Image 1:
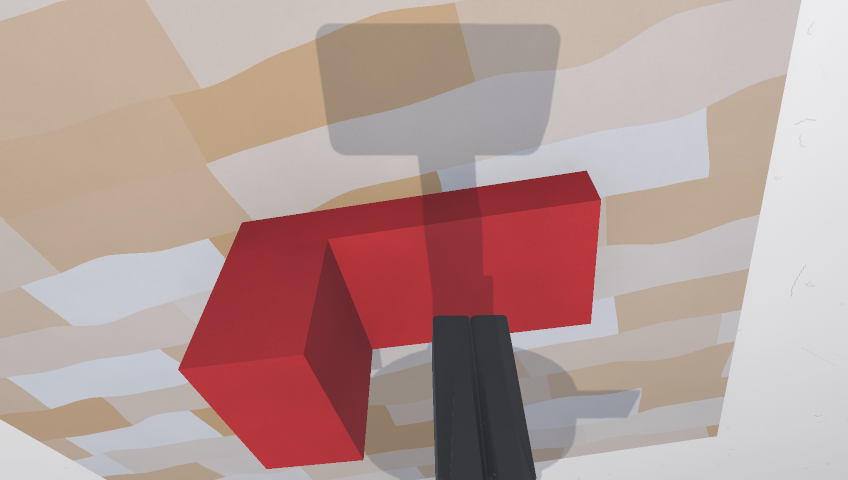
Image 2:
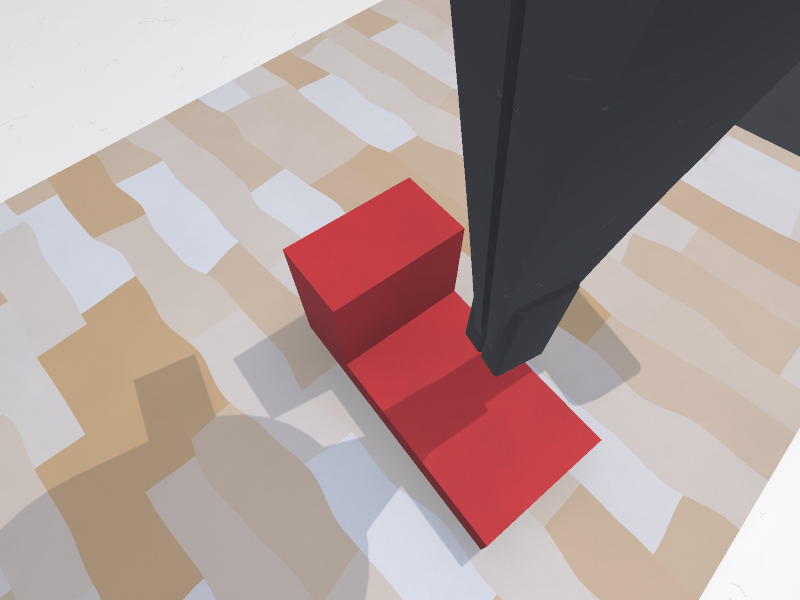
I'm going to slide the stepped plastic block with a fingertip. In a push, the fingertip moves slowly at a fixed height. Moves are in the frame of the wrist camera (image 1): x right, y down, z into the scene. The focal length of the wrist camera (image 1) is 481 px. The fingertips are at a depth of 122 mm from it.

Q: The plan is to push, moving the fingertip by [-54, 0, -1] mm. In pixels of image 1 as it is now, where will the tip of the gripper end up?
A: [255, 338]

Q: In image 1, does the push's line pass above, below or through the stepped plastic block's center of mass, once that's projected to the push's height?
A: Above it

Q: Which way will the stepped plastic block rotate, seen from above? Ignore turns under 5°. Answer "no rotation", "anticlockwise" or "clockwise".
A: anticlockwise
